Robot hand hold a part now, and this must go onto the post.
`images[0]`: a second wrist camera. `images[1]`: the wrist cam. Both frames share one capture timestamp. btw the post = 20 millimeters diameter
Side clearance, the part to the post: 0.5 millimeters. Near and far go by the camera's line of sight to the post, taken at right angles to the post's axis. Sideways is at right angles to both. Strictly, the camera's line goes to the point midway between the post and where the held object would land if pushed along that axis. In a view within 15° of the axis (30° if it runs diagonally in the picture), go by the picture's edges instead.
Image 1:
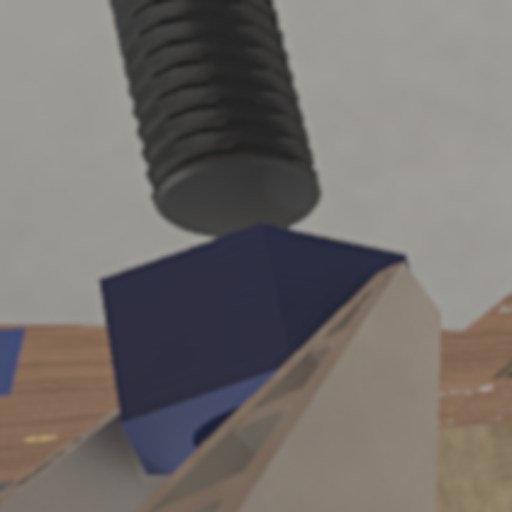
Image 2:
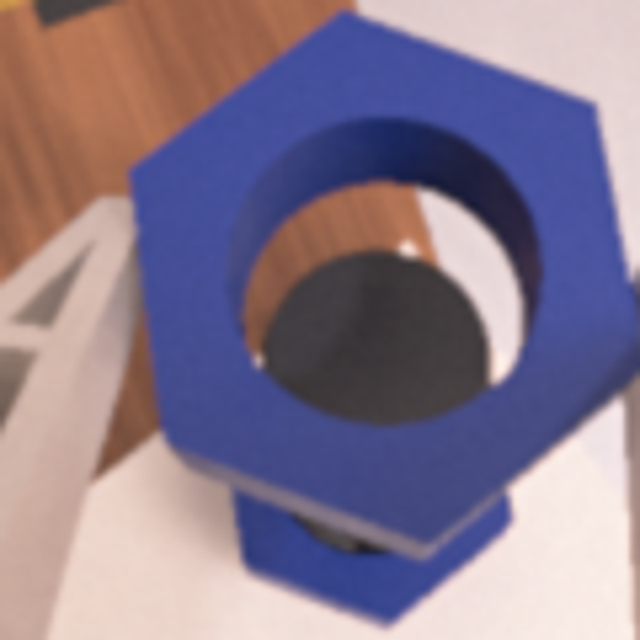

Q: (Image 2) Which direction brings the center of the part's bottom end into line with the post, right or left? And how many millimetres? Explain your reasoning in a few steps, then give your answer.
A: Leading end at (382, 318), post at (378, 358)
Gap along the axis ≈ 13.7 mm
Pushed straight on, it lands at (378, 357)
Its miss has a component of 0.1 px right
Scale that way ≈ 12.05 px/mm
Offset = 0.1 / 12.05 = 0.0 mm
Answer: 0.0 mm
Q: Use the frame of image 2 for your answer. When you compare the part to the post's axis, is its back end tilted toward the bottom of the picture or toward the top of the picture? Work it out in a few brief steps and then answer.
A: Leading end at (382, 318)
10 mm back along its center line: (383, 290)
If it were straight, that would be at (386, 284)
The difference has a component of 6.0 px toward the bottom of the picture
At about 13.87 px/mm, that's 6.0 / 13.87 = 0.4 mm
Its back end leans asin(0.4 / 10) = 2° that way, so its leading end points toward the top of the picture
Answer: Down
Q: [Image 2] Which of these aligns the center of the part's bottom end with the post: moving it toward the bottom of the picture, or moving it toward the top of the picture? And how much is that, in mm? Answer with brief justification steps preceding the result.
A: Leading end at (382, 318), post at (378, 358)
Gap along the axis ≈ 13.7 mm
Pushed straight on, it lands at (378, 357)
Its miss has a component of 0.9 px toward the top of the picture
Scale that way ≈ 11.76 px/mm
Offset = 0.9 / 11.76 = 0.1 mm
Answer: 0.1 mm down
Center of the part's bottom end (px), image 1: (265, 300)
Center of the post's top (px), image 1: (242, 203)
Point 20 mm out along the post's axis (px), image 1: (276, 346)
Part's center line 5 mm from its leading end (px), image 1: (273, 336)
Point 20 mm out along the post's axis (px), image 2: (384, 298)
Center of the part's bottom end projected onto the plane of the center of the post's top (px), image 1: (243, 204)
